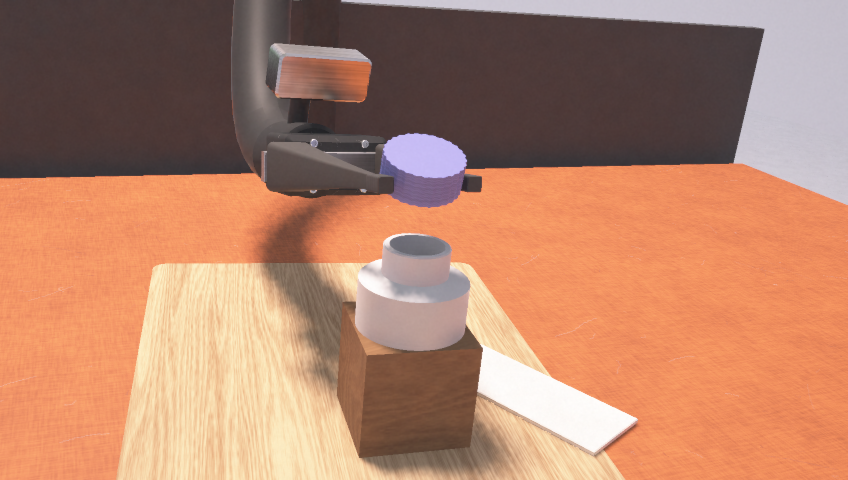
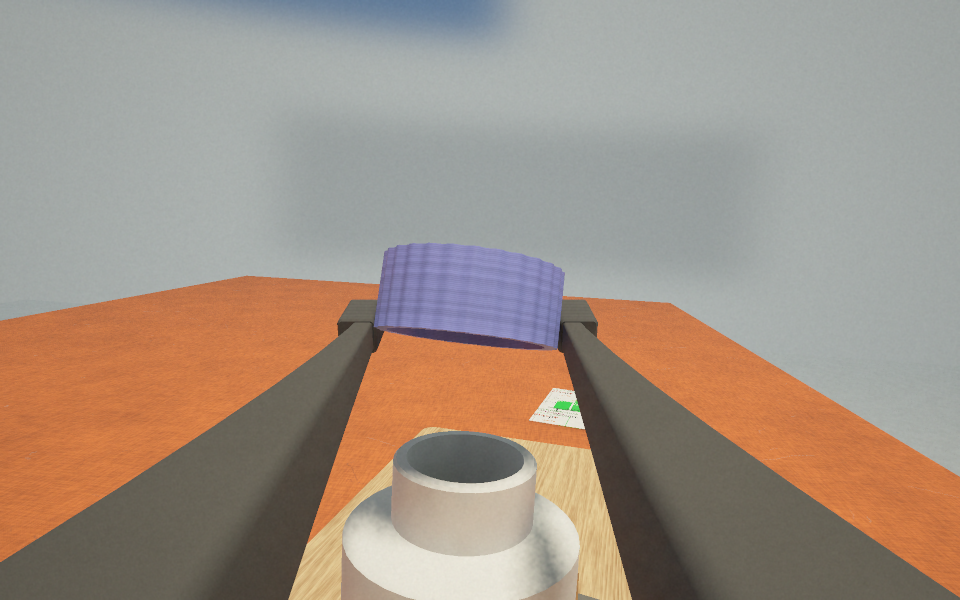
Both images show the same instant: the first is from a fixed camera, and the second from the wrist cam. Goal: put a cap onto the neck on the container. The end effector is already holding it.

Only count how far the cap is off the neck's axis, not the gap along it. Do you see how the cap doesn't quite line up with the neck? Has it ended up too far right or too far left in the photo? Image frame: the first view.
It's ended up too far left.
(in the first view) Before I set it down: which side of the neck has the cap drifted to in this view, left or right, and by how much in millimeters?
Left, 2 millimeters
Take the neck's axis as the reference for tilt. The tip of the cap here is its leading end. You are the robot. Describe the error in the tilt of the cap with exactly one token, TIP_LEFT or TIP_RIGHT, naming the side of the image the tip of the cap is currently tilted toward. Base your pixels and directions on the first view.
TIP_LEFT
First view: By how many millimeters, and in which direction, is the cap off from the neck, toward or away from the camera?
6 mm away from the camera
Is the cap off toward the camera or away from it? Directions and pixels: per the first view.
away
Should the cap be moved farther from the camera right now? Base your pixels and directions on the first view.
No
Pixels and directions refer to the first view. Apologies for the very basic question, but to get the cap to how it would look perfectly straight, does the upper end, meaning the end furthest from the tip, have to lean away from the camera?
Yes
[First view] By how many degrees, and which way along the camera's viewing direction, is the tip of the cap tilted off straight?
16° away from the camera
